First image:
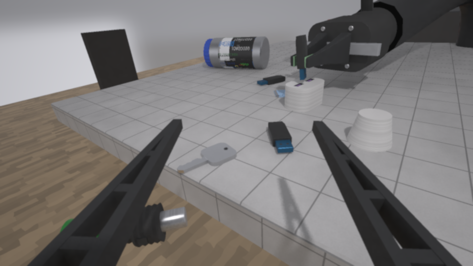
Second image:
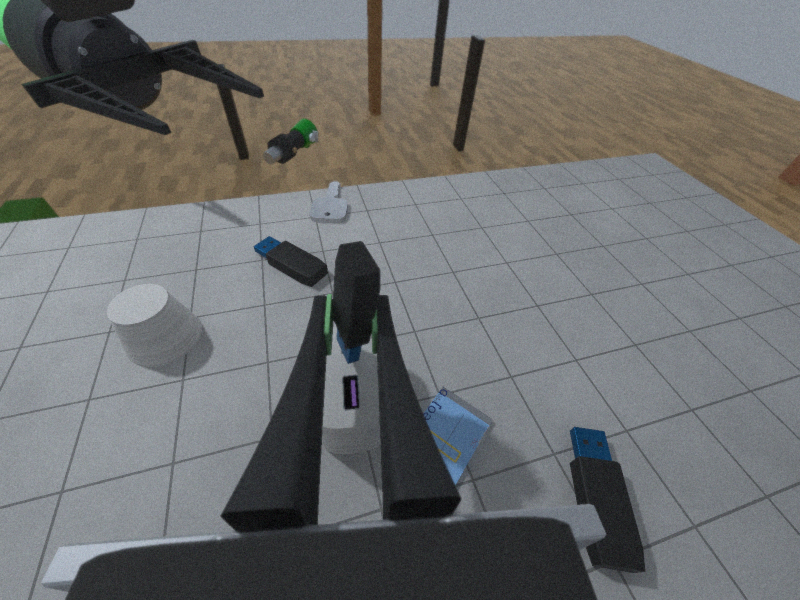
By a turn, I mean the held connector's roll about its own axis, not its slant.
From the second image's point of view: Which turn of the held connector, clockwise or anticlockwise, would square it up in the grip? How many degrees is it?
22° clockwise
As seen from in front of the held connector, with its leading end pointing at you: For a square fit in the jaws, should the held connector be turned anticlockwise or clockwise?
Anticlockwise
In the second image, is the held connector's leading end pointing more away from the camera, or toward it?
Away
